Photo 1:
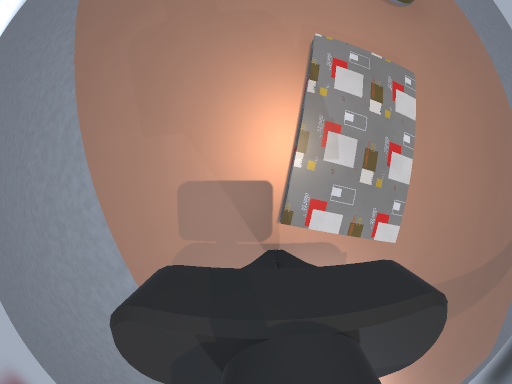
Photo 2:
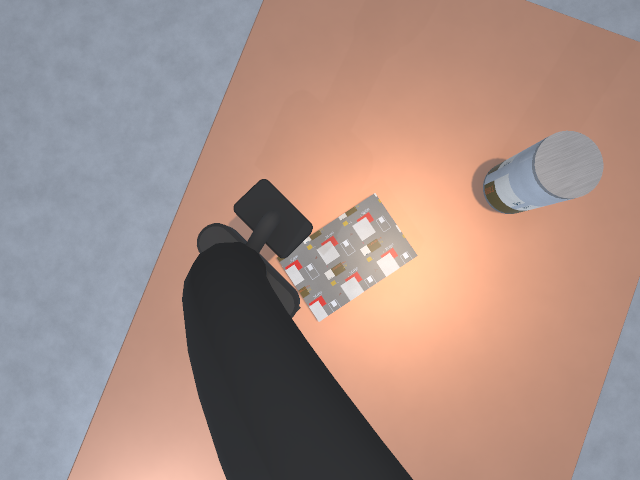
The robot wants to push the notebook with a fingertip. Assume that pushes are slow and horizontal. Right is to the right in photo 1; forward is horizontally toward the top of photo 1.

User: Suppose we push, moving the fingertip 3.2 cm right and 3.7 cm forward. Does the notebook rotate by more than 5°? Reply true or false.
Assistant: false

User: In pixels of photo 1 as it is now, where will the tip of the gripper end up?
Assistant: (321, 205)
